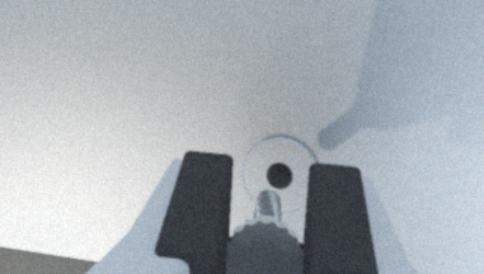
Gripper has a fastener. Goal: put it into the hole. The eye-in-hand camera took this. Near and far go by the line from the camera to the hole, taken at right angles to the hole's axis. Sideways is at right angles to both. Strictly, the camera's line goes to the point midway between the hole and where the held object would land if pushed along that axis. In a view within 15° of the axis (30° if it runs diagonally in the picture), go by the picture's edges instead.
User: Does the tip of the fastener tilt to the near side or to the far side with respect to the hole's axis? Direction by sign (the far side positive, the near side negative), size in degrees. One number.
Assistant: 6

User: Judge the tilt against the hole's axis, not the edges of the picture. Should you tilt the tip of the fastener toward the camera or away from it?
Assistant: toward

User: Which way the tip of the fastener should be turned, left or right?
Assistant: It should be turned to the right.

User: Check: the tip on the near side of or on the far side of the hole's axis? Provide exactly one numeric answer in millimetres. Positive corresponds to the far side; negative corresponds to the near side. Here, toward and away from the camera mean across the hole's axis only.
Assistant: 0.8

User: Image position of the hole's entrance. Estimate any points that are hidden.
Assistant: (279, 175)

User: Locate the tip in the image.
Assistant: (268, 201)

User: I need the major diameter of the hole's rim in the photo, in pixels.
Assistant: 28 px

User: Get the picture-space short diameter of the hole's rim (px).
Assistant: 26 px

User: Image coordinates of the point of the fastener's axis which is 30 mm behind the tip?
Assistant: (264, 257)

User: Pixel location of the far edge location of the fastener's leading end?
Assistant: (263, 212)

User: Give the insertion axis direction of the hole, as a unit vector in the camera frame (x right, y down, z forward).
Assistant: [0.24, 0.01, 0.97]

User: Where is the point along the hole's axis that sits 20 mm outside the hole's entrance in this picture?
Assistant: (263, 207)

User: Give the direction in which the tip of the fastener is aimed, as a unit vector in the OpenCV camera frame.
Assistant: [0.13, 0.06, 0.99]

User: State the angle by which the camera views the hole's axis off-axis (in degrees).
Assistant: 15°

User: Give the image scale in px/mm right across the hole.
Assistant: 5.8

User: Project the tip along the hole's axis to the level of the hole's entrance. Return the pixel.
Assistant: (279, 180)
